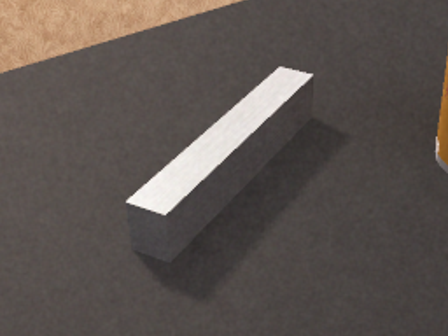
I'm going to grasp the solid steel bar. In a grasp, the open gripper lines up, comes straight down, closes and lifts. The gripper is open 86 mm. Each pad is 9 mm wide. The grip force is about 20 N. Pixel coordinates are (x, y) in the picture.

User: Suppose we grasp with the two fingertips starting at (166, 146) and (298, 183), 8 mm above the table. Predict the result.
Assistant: It's held firmly, and lifts cleanly.
